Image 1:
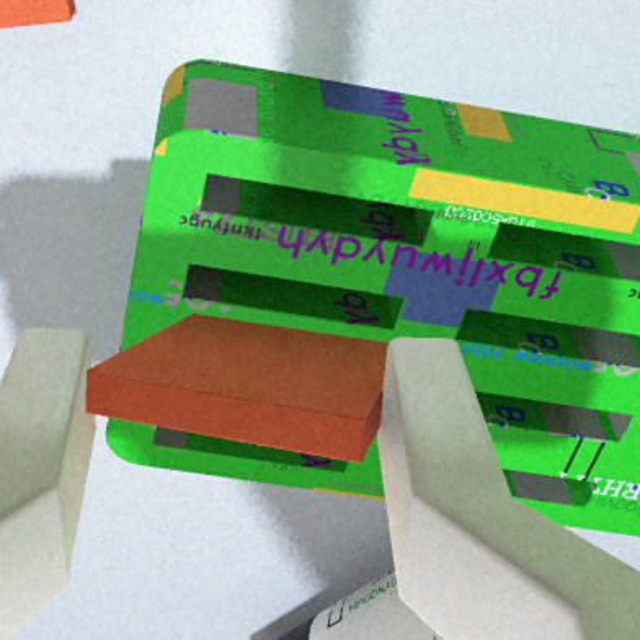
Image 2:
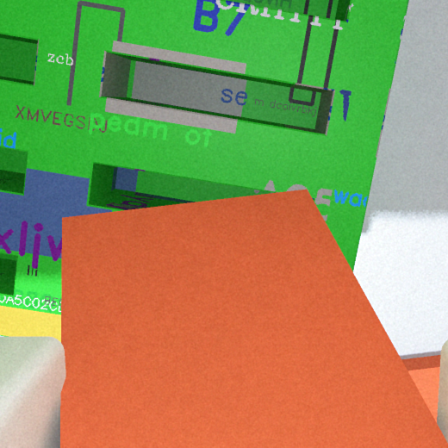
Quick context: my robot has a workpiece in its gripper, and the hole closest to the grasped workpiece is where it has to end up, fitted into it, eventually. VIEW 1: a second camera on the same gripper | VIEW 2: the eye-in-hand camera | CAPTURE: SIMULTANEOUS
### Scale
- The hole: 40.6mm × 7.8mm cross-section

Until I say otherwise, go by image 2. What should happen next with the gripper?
Tilt the workpiece's rear end 15° left and 28° up in the image, pivoting on its leading end. Roll it 10° clockwise, as seen from its rear end. Then push it straight in.
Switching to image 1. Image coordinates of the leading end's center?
(296, 344)
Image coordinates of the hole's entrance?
(293, 298)
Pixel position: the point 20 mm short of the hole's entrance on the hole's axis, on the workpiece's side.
(297, 372)
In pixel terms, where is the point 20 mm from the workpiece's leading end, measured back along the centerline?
(268, 369)
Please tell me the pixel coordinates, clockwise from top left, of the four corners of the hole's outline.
(189, 264), (404, 298), (394, 330), (182, 297)
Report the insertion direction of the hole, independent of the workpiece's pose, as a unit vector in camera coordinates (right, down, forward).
[0.02, -0.52, 0.86]
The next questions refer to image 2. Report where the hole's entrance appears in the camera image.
(200, 202)
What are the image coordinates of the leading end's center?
(191, 215)
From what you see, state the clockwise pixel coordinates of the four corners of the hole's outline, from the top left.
(92, 163), (313, 199), (305, 240), (88, 204)
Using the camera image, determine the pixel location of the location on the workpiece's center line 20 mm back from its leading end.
(217, 311)
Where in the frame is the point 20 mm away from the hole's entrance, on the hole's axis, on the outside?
(186, 226)
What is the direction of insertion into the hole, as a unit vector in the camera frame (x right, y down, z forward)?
[0.00, -0.17, 0.99]
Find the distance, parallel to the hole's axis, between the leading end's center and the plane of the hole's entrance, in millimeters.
13 mm
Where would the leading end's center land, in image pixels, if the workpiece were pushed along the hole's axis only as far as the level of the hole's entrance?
(200, 201)
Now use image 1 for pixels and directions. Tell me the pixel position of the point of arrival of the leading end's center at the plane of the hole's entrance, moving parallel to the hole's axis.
(294, 298)
